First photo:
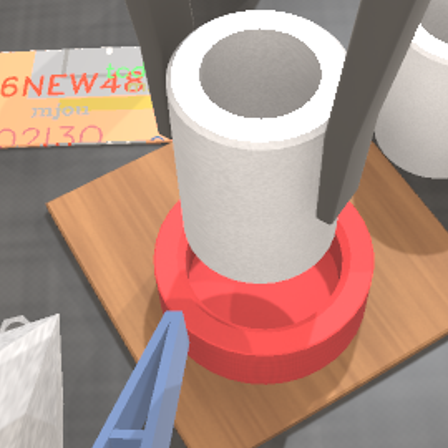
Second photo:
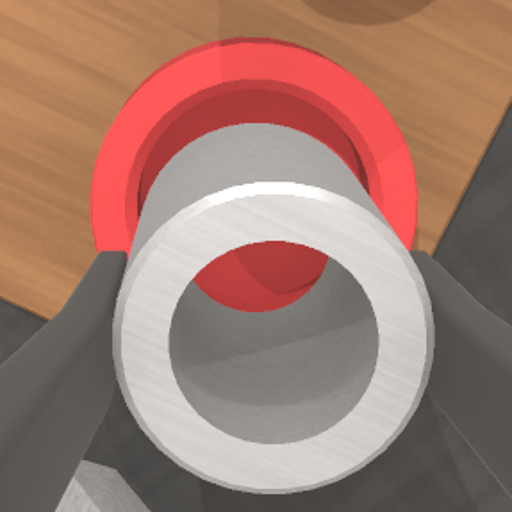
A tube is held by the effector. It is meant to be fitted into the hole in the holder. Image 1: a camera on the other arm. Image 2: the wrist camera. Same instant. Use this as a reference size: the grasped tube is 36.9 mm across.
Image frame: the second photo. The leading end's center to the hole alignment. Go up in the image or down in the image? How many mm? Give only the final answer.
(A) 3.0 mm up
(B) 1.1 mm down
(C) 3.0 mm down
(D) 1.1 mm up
D
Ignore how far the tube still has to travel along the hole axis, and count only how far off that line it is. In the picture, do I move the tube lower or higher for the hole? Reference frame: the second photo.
Move it higher in the picture.
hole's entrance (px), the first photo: (263, 254)
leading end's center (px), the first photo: (260, 216)
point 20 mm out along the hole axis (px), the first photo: (264, 211)
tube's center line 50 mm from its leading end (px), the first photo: (260, 76)
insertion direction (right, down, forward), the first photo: [-0.02, 0.48, 0.87]
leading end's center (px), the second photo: (255, 238)
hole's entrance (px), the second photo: (254, 207)
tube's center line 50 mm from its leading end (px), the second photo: (273, 339)
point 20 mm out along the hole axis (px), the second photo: (259, 233)
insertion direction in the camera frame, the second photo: [0.00, -0.13, 0.99]
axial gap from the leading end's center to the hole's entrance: 18.8 mm
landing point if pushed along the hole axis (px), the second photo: (251, 213)
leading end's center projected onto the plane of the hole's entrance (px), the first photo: (259, 256)
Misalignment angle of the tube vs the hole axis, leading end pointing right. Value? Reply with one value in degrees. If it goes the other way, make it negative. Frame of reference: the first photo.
0.1
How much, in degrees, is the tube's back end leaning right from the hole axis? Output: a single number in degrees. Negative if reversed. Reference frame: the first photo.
-0.1
